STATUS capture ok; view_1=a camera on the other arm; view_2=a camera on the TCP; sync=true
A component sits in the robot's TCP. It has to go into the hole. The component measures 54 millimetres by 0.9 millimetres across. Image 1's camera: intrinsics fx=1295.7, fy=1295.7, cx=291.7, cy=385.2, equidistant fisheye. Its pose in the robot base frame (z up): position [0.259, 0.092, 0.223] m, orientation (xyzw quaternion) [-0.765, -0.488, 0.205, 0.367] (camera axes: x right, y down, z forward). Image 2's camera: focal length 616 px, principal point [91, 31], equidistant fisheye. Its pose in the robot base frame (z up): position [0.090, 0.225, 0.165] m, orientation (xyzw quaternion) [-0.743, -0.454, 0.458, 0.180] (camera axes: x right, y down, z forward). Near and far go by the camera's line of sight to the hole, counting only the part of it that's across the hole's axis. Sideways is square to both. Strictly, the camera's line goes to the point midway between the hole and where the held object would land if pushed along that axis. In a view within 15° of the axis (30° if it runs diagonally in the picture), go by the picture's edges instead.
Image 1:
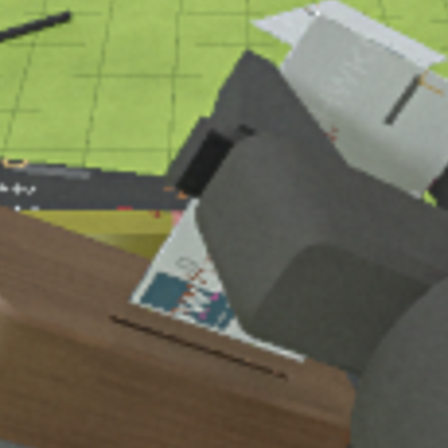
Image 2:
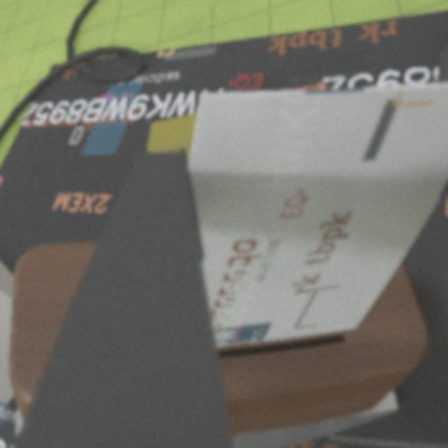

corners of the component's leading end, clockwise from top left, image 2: [160, 347], [349, 326], [350, 328], [160, 350]
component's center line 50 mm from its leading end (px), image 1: [325, 178]
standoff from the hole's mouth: 6 mm
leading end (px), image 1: [219, 332]
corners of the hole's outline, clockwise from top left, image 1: [110, 314], [287, 374], [290, 380], [111, 320]
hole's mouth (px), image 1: [203, 348]
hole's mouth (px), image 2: [250, 350]
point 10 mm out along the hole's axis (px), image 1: [223, 319]
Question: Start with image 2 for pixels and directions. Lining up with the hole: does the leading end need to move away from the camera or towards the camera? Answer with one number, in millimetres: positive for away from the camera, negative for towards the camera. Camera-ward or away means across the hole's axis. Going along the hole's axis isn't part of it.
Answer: -1
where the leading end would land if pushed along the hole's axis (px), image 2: [254, 349]
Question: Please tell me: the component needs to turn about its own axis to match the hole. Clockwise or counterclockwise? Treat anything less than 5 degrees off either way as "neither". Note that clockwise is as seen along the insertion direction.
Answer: neither
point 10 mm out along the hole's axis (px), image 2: [258, 334]
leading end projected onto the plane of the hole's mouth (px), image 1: [207, 349]
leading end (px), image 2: [259, 340]
